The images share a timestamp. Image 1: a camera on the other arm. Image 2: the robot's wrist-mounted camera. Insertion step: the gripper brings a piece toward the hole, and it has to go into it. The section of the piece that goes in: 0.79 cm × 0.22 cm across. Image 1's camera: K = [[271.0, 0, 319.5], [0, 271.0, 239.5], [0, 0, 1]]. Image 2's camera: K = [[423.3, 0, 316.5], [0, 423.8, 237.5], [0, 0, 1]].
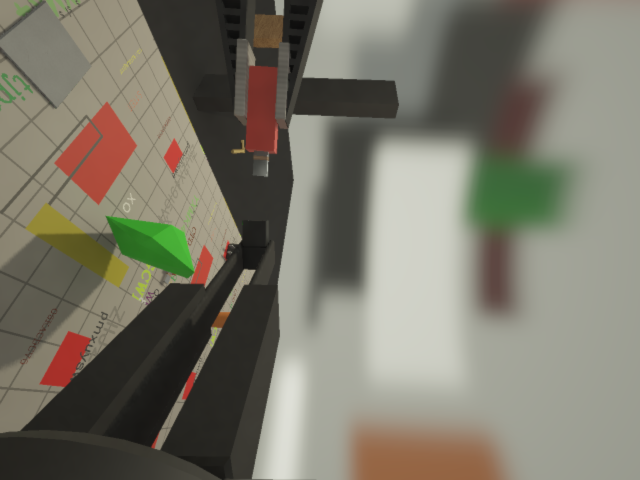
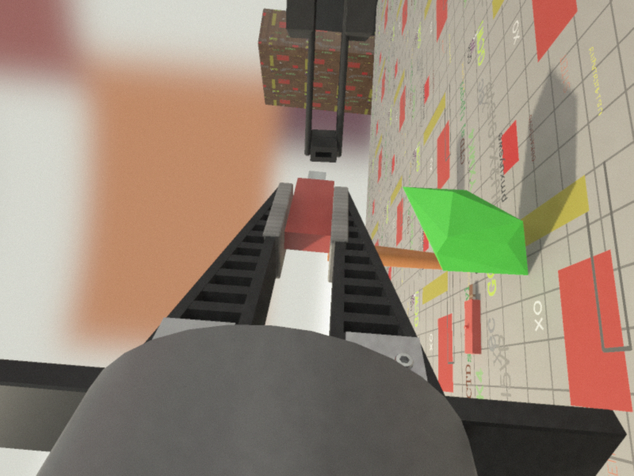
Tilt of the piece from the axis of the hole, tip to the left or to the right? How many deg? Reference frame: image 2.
3 degrees right
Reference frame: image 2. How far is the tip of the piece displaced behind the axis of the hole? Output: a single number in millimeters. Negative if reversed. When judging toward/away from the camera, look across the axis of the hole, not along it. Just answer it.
-1
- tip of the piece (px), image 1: x=260, y=176
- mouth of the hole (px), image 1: x=255, y=220
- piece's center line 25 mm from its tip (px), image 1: x=262, y=130
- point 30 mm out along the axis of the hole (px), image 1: x=255, y=167
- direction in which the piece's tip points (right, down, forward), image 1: [-0.08, 0.99, 0.11]
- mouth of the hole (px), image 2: x=323, y=154
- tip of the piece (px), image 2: x=317, y=173
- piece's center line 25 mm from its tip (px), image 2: x=313, y=199
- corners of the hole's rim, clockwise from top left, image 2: x=315, y=151, x=332, y=152, x=331, y=157, x=315, y=156
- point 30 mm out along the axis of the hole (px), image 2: x=323, y=179
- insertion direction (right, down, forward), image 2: [0.01, -0.53, 0.85]
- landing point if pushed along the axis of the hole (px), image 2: x=317, y=153
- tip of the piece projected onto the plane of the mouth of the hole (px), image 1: x=260, y=220
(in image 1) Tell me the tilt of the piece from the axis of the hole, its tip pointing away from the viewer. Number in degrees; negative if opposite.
0
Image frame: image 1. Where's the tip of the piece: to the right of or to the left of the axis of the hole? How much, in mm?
3 mm right
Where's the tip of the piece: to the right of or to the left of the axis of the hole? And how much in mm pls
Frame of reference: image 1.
3 mm right
